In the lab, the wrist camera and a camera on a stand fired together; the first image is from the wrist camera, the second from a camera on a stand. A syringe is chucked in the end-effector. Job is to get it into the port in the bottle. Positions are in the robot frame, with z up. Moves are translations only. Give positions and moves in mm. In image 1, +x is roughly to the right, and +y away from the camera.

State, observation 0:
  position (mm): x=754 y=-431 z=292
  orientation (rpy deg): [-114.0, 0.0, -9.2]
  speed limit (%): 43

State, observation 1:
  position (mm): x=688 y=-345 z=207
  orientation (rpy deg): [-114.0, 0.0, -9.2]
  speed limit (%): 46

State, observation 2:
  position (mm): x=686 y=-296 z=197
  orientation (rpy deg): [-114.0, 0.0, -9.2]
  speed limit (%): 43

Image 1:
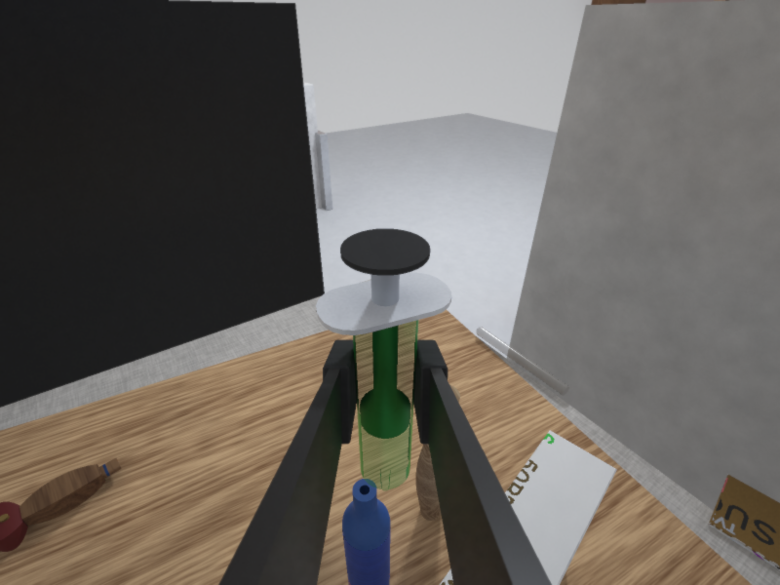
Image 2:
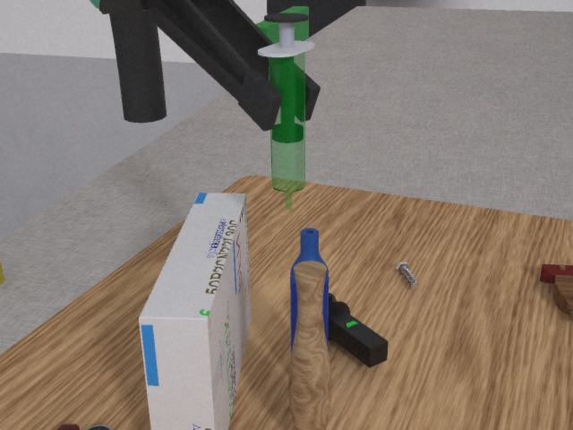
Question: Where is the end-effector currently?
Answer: x=686 y=-296 z=197
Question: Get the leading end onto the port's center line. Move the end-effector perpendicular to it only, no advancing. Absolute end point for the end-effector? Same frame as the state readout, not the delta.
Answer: x=679 y=-287 z=197
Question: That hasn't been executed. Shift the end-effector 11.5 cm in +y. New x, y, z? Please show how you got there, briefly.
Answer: Now at x=686 y=-296 z=197
Move by x=0 y=115 z=0
x: 686 + 0 = 686
y: -296 + 115 = -181
z: 197 + 0 = 197
=> x=686 y=-181 z=197
